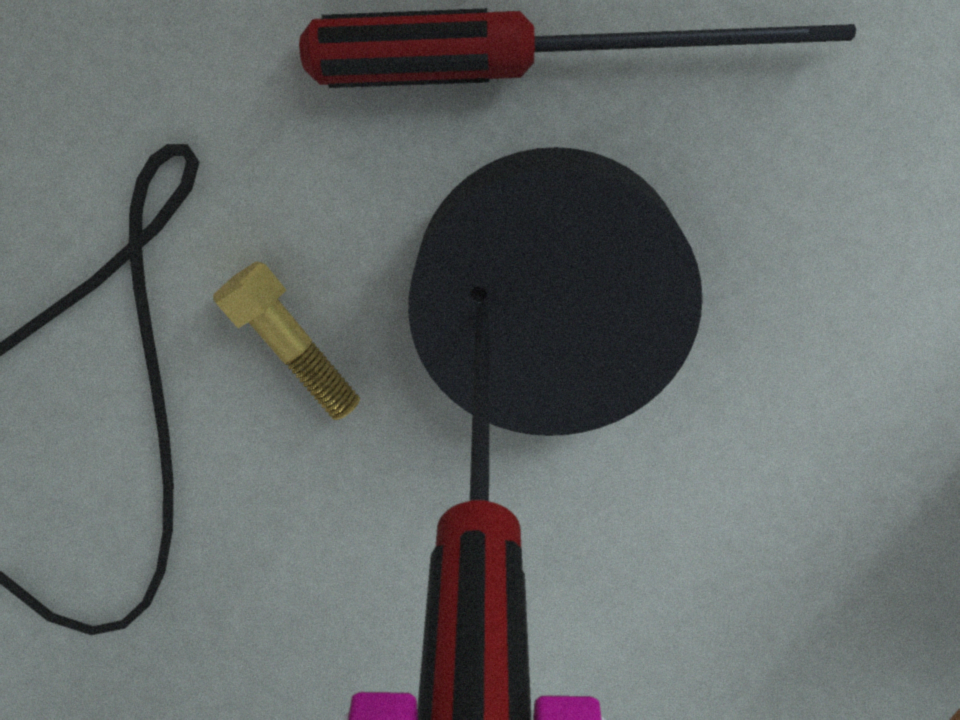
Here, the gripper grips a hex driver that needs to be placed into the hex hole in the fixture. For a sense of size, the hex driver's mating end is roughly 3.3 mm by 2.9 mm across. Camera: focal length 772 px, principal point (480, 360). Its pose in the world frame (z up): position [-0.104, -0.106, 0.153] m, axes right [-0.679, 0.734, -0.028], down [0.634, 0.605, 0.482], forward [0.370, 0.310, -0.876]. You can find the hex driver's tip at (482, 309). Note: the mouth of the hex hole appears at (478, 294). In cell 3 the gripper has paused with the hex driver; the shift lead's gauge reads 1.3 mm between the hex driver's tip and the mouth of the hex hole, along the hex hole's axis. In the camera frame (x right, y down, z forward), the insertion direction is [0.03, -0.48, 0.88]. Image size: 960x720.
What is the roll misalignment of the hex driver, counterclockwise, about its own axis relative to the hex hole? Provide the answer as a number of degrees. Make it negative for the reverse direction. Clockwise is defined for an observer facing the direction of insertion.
-16
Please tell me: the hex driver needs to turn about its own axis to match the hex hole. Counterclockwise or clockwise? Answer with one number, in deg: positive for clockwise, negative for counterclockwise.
-16
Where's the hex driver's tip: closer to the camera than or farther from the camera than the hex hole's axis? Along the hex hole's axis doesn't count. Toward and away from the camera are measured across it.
Farther
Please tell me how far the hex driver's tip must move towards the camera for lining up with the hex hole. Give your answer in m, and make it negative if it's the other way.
0.0031
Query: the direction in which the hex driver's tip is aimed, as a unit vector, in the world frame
[-0.05, -0.07, -1.00]
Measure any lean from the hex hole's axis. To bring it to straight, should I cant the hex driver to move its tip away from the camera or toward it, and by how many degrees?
Tip away from the camera, 5°
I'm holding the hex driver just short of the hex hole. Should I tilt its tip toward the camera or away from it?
Away from the camera.
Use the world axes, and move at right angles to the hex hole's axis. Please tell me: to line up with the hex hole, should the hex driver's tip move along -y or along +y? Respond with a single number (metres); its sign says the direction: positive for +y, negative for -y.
-0.0030
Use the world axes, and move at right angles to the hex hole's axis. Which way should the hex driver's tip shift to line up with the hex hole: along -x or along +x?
-x
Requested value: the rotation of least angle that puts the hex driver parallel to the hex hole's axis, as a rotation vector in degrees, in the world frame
[4, -3, 0]
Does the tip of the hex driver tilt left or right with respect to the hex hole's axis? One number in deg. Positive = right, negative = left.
-1
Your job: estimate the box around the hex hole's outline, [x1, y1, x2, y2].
[470, 286, 486, 302]
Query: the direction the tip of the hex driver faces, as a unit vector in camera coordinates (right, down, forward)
[0.01, -0.56, 0.83]
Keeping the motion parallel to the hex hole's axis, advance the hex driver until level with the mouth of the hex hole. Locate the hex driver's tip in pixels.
(482, 306)
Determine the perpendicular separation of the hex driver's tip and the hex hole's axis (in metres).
0.0034
